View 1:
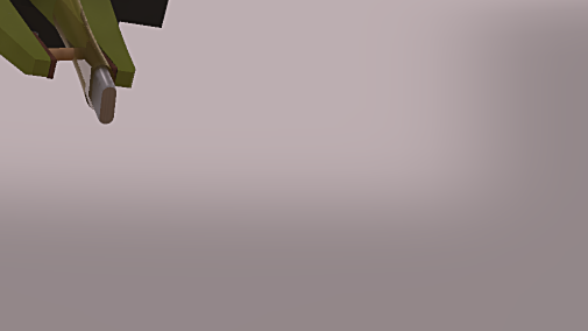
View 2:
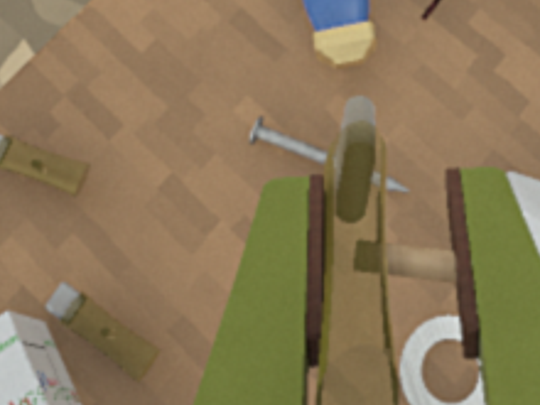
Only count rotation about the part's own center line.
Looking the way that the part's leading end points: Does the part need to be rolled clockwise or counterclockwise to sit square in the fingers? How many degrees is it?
counterclockwise, 12 deg
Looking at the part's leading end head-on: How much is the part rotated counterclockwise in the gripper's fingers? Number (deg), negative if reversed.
12
